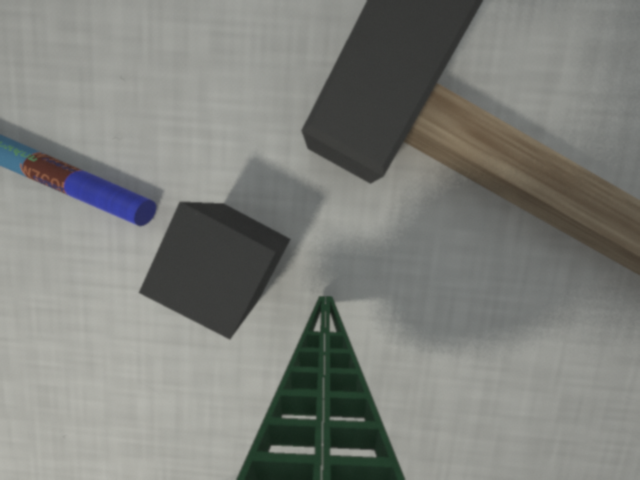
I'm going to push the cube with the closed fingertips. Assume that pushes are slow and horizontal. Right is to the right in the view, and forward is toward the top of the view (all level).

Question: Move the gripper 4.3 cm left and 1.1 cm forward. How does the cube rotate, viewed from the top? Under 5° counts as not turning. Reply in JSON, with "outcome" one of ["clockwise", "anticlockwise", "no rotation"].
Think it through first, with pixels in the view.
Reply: The push goes from (325, 301) to (252, 282).
In the view, it goes mostly left.
The center of mass is at (226, 261). Projected to the push's height, it's at (238, 255).
The push's line passes below the center of mass.
Pushing left, below the center of mass, turns it clockwise.
Answer: {"outcome": "clockwise"}
